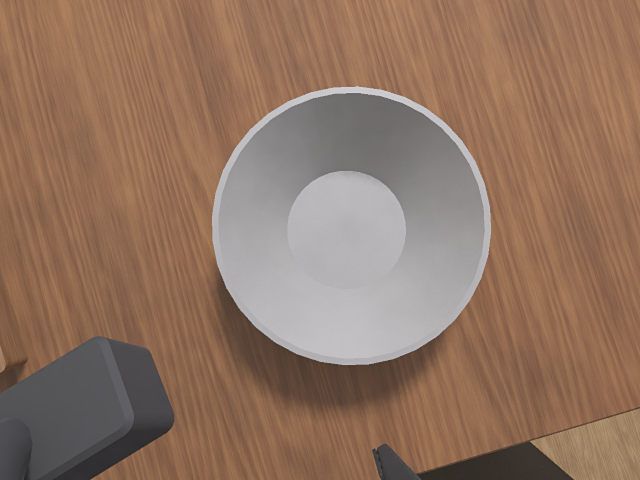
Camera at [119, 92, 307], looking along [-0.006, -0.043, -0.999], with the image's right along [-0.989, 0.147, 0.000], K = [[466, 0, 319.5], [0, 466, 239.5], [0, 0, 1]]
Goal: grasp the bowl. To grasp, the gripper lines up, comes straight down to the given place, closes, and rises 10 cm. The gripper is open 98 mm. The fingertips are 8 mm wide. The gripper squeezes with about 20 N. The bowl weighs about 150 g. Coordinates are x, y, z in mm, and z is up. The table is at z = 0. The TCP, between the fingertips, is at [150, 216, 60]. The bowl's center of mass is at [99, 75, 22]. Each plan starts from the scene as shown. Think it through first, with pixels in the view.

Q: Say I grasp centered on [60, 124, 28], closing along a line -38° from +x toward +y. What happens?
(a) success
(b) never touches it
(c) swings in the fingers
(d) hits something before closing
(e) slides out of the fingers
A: Open fingertips: [353, 257] and [497, 339]
Their height above the table: 28 mm
Way in: clear.
The fingers overlap it by 24 mm from their tips.
Width at the pads: 22 mm
Once gripped, the pads press on it about 25° from head-on.
Weight: about 150 g
Center of mass: [348, 227], 66 mm horizontally from the middle of where it's gripped
That's more twist than the pads can resist.
Answer: c

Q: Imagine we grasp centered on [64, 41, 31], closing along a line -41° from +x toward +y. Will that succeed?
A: Open fingertips: [330, 118] and [468, 206]
Their height above the table: 31 mm
Way in: a finger hits the bowl at [486, 198].
Answer: No.
